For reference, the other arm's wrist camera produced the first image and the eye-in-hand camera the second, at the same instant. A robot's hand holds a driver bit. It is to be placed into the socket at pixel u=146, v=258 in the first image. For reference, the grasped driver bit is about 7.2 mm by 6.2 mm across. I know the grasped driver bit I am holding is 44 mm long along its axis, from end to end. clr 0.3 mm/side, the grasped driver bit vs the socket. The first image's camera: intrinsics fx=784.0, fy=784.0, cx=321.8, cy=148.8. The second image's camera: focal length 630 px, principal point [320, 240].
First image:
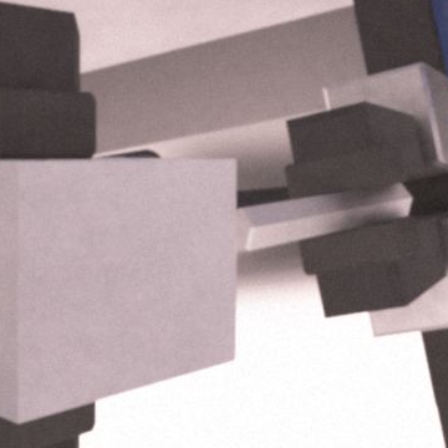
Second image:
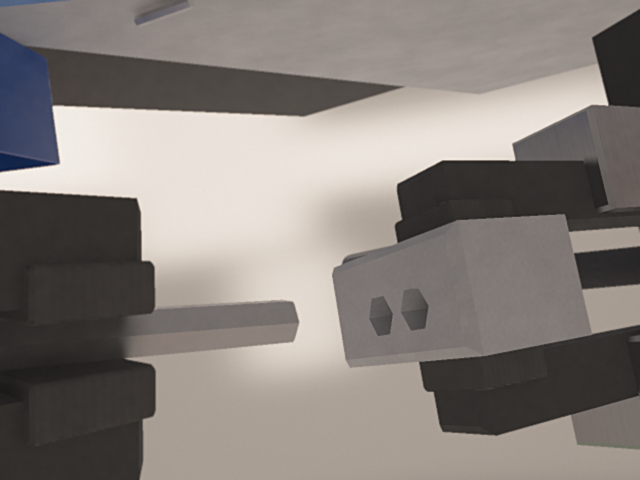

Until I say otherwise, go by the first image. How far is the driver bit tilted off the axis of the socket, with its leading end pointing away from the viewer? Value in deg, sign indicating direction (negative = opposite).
-2
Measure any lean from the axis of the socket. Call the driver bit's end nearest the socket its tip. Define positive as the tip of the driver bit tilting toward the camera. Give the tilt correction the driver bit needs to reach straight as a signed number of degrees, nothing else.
-2
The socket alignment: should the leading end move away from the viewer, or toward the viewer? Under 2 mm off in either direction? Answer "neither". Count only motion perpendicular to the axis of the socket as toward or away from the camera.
Toward
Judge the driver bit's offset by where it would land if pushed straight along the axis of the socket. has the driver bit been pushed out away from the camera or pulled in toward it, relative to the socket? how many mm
pushed out away from the camera, 7 mm
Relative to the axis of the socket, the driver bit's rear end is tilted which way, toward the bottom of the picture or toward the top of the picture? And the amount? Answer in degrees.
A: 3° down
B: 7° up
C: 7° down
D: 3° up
D
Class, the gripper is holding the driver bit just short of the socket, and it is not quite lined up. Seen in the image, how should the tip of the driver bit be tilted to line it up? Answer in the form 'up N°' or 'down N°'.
up 3°
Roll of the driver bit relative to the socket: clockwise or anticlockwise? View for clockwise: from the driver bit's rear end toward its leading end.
Clockwise
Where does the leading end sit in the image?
[234, 231]
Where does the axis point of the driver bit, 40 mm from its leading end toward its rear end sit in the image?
[385, 203]
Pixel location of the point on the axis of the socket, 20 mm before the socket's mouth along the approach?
[263, 243]
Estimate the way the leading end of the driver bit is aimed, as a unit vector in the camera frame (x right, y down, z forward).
[-0.61, 0.05, -0.79]
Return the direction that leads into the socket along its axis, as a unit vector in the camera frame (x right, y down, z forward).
[-0.64, 0.00, -0.77]
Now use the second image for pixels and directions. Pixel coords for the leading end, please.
[290, 320]
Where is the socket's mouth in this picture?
[380, 316]
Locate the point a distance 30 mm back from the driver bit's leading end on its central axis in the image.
[86, 335]
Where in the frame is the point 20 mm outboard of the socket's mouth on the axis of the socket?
[280, 330]
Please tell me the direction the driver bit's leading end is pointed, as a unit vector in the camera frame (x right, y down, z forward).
[0.87, 0.00, 0.50]
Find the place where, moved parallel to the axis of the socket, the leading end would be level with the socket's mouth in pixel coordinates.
[401, 305]
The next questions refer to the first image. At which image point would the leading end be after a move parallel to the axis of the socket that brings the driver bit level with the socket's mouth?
[110, 245]
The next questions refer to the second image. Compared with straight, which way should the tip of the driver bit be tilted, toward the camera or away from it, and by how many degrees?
Toward the camera, 2°
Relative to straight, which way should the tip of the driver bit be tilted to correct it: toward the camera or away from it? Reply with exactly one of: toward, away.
toward
